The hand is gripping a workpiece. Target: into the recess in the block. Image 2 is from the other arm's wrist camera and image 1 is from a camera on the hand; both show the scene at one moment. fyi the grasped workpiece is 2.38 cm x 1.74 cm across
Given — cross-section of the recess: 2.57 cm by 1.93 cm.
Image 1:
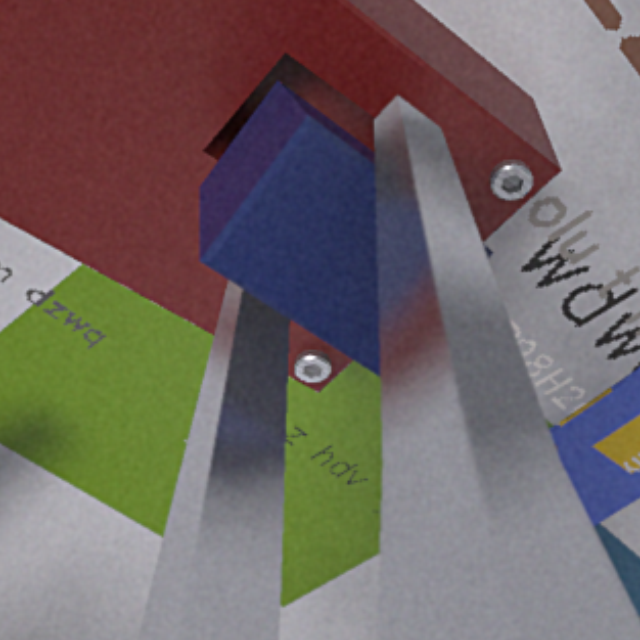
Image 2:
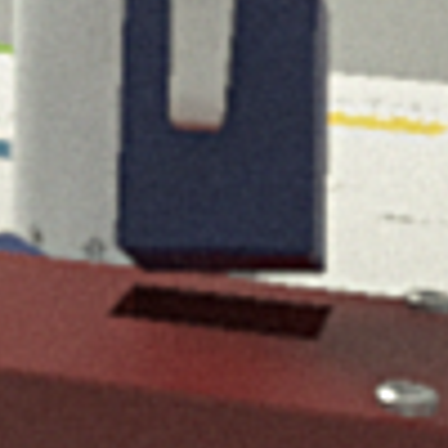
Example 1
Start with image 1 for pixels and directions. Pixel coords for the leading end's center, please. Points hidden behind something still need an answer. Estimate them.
x=310, y=183

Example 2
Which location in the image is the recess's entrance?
x=317, y=154

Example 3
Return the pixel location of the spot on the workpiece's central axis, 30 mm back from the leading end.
x=344, y=244

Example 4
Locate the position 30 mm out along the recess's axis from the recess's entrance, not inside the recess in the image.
x=312, y=288

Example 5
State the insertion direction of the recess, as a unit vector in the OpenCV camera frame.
[-0.06, -0.57, 0.82]

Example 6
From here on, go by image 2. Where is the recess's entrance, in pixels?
x=221, y=310

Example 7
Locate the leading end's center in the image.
x=222, y=264

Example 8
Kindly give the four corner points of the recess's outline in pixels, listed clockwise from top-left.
x=134, y=282, x=333, y=305, x=318, y=341, x=104, y=315

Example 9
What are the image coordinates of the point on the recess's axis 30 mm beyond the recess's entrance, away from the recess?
x=237, y=74

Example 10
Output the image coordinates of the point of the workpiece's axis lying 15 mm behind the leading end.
x=225, y=147

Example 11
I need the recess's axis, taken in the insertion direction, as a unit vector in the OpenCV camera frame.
[-0.03, 0.99, 0.16]

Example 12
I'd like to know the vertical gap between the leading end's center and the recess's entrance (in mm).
6 mm

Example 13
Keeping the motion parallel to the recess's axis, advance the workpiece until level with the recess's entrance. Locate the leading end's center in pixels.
x=219, y=312

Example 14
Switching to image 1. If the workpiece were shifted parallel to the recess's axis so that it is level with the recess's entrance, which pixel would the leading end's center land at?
x=311, y=160

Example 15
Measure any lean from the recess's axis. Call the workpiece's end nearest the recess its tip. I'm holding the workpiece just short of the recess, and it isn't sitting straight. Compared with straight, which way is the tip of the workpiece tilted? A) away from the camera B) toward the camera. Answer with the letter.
A

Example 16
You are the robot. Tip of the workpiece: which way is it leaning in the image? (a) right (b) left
b

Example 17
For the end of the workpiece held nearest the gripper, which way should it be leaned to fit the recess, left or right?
left

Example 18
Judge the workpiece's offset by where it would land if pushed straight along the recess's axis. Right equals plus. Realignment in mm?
1 mm

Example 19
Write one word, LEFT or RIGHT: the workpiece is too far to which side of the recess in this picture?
LEFT

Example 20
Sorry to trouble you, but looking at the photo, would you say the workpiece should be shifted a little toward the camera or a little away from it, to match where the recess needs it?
toward

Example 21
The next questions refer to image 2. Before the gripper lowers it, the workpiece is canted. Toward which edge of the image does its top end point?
Left
